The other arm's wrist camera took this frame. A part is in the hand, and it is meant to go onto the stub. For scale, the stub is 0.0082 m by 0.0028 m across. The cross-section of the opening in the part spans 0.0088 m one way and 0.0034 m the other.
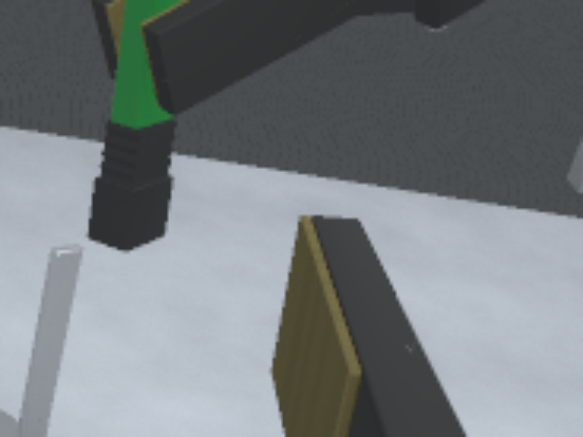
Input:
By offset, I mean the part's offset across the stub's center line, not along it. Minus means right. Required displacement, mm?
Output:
13 mm

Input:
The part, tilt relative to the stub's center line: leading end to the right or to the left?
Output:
Right

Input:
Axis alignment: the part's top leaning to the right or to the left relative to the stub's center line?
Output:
Left

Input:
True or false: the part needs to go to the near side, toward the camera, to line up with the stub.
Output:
True

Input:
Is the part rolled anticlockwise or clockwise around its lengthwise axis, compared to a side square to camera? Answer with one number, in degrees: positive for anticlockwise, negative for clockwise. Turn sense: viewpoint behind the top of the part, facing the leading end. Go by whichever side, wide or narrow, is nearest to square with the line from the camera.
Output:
-31.2

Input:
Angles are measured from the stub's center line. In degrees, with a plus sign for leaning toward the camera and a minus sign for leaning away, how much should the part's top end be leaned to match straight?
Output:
+4.2°

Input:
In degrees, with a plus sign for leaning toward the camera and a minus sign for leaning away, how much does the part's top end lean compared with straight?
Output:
-4.2°

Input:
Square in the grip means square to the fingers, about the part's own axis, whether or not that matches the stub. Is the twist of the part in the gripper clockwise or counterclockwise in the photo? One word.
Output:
counterclockwise
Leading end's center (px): [126, 237]
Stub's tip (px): [67, 247]
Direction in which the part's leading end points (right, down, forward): [-0.10, 0.91, 0.41]
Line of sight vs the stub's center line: 64.5 deg
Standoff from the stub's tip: 1 mm
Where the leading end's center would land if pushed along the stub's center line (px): [125, 242]
